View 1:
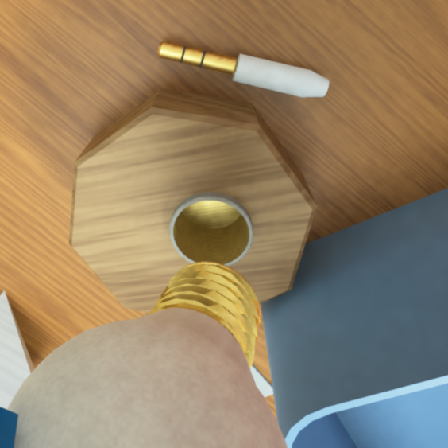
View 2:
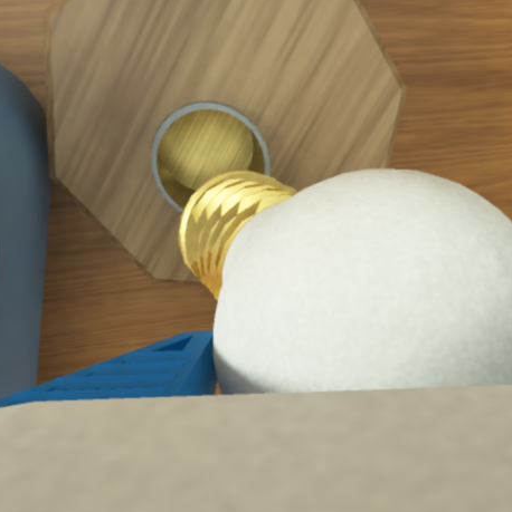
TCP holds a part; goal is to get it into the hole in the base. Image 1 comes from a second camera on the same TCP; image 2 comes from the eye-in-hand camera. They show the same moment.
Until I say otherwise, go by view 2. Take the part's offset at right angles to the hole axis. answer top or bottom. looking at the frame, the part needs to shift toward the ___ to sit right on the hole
top

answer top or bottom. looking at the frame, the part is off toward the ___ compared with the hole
bottom

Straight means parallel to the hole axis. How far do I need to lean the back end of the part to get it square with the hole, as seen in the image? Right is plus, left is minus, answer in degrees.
-16°

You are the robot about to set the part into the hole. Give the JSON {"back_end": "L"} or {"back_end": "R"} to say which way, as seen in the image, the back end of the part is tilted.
{"back_end": "R"}

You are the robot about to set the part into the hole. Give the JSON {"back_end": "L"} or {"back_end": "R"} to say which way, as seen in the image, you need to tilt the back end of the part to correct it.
{"back_end": "L"}

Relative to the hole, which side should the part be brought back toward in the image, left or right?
Left

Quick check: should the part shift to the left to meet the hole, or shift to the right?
It should shift to the left.

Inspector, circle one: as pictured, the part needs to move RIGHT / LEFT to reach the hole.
Left
